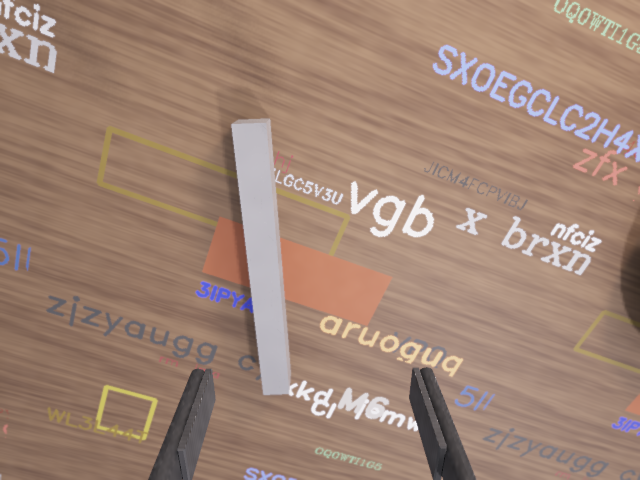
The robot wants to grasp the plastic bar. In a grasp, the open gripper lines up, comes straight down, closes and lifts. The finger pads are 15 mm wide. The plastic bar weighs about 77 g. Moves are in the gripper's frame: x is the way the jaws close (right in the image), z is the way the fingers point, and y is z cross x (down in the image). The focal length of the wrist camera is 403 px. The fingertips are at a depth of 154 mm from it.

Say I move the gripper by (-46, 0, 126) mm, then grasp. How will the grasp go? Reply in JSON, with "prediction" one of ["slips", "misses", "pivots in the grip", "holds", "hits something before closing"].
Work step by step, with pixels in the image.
Open fingertips: (188, 248) and (300, 248)
Their height above the table: 8 mm
Way in: clear.
The fingers overlap it by 15 mm from their tips.
Width at the pads: 20 mm
Once gripped, the pads press on it about 5° from head-on.
Weight: about 77 g
Center of mass: (266, 270), 15 mm horizontally from the middle of where it's gripped
The pads can hold that.
Answer: {"prediction": "holds"}
